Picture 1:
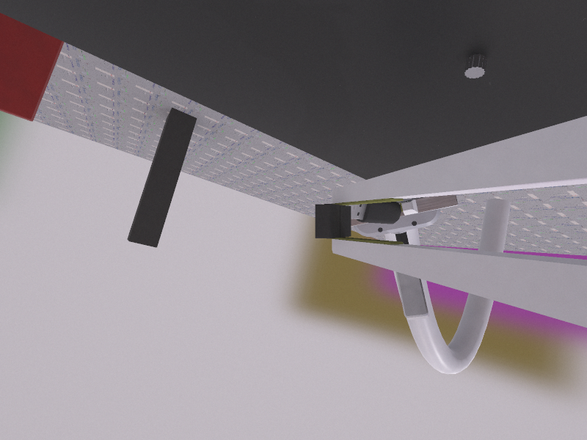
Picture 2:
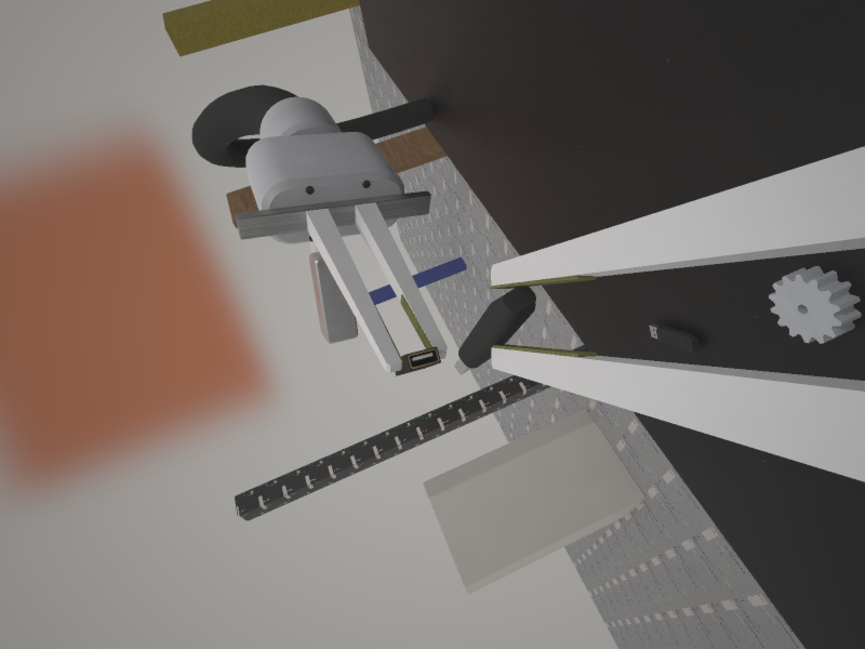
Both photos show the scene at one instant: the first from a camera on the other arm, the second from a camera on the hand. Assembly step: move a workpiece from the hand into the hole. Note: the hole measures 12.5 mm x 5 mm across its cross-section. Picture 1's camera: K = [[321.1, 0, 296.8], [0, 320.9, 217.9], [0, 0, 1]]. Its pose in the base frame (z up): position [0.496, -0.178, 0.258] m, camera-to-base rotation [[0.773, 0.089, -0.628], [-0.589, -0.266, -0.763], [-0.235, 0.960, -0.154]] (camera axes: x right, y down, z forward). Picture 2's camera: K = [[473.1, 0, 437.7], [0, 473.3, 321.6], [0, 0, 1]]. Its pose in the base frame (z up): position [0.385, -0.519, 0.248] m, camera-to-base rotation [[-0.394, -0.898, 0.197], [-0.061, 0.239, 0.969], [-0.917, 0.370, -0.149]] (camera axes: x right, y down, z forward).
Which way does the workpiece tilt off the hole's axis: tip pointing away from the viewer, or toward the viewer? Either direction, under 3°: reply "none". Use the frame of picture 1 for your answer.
away
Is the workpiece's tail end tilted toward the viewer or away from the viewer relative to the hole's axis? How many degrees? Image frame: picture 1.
toward, 15°
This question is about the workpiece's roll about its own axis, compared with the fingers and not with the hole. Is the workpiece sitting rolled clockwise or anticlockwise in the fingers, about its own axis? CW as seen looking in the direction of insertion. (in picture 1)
anticlockwise
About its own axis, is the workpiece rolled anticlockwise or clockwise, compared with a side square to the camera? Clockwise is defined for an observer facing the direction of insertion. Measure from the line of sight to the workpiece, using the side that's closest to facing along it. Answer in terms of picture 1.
anticlockwise
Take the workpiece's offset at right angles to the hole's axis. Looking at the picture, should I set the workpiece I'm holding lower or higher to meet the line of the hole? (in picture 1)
lower
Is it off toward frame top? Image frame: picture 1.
Yes
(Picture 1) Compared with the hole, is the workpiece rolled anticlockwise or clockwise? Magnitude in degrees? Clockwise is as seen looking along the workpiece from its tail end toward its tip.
anticlockwise, 17°
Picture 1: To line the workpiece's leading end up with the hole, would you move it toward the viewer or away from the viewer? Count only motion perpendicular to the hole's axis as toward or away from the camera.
toward
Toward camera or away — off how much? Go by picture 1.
8 mm away from the camera.
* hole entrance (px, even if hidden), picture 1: (344, 221)
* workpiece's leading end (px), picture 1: (350, 208)
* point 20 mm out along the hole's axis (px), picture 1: (358, 221)
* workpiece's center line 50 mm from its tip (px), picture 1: (394, 212)
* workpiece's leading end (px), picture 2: (468, 363)
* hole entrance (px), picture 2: (423, 358)
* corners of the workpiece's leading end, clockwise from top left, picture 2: (453, 366), (476, 350), (483, 359), (460, 375)
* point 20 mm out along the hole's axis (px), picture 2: (439, 352)
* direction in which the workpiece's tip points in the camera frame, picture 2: [-0.22, 0.43, 0.87]
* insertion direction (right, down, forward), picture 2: [-0.34, 0.20, 0.92]
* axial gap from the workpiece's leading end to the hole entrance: 27 mm
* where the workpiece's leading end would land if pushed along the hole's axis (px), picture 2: (444, 370)
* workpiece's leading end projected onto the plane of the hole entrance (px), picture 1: (330, 206)
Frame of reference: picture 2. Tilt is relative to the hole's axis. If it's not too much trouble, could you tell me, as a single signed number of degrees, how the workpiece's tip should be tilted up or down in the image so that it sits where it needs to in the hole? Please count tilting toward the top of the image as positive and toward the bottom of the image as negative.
+15°
